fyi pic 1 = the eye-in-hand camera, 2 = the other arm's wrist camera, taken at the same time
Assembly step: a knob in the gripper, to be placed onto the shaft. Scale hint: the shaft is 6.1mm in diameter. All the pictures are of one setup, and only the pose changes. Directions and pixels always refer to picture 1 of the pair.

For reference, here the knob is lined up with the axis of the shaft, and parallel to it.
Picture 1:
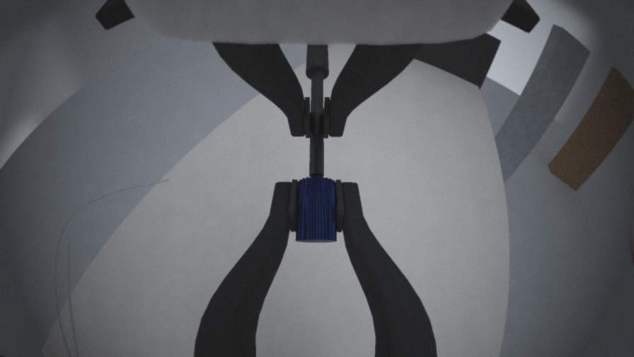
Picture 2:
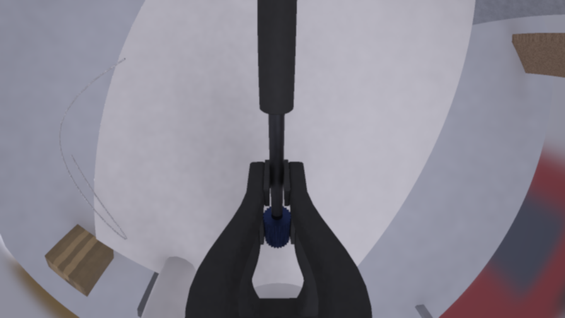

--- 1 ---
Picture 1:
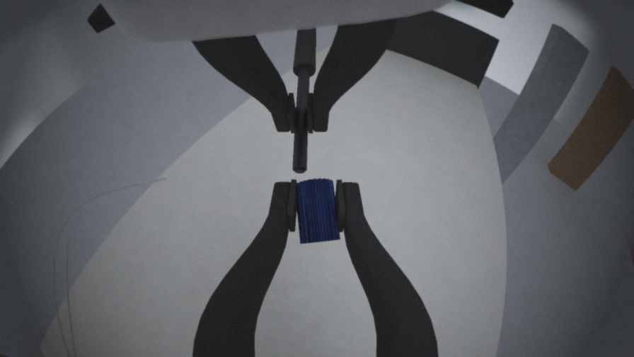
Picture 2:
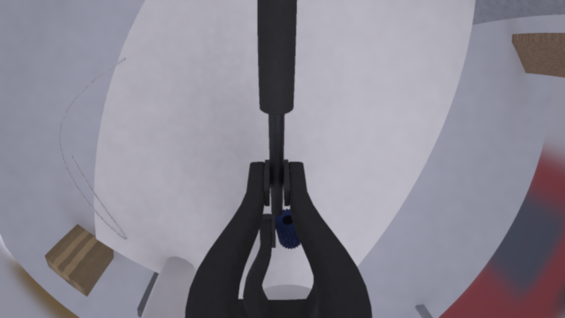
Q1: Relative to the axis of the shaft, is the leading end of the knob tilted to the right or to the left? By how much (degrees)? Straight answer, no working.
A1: 7° left

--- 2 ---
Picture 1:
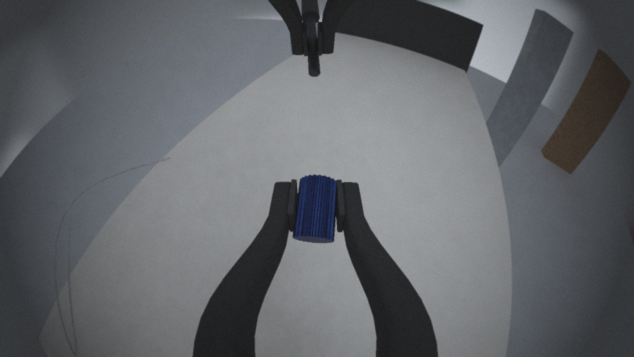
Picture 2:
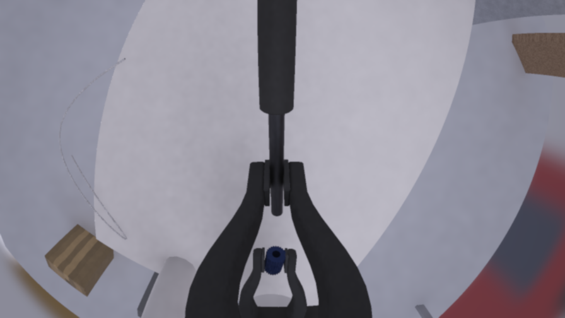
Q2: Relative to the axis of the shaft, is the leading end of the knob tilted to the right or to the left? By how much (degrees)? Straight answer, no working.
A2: 8° right

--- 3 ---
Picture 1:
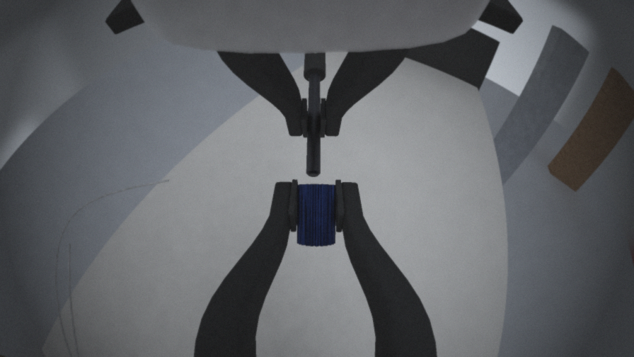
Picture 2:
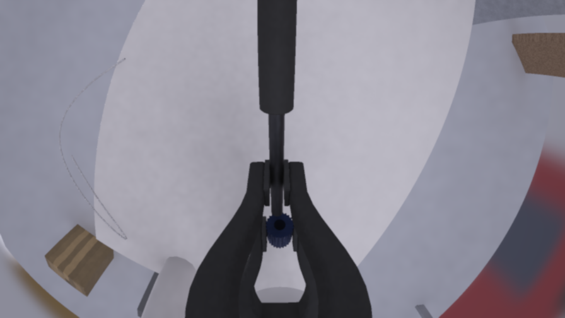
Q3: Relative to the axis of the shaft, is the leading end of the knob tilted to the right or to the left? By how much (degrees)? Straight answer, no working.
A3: 0°

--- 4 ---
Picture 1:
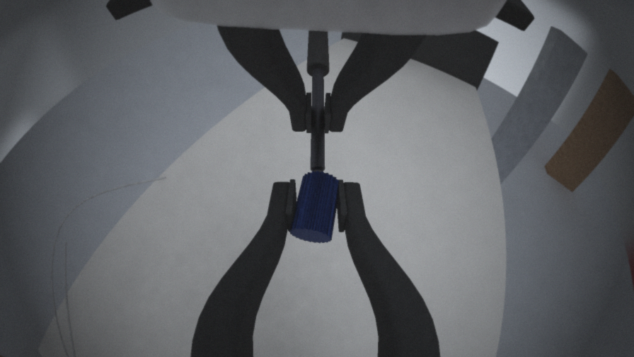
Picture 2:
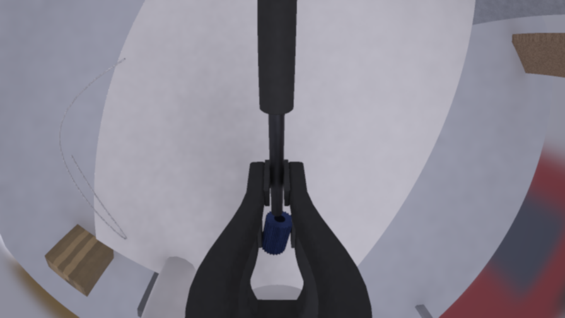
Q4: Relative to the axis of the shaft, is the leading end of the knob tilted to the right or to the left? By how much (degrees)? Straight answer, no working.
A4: 10° right

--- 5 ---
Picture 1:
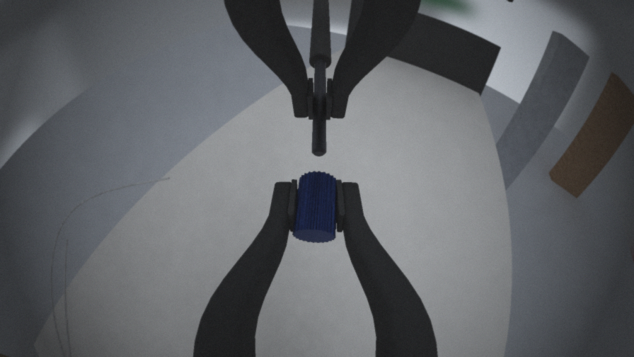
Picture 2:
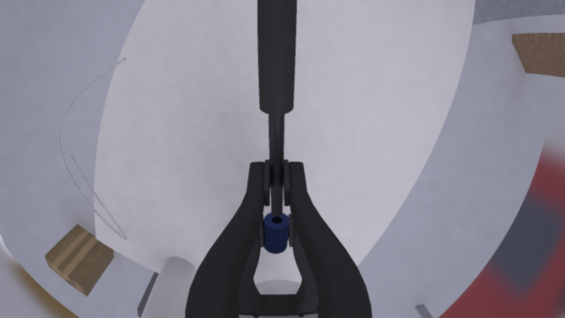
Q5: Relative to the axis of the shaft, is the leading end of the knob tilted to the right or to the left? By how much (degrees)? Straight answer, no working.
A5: 3° right
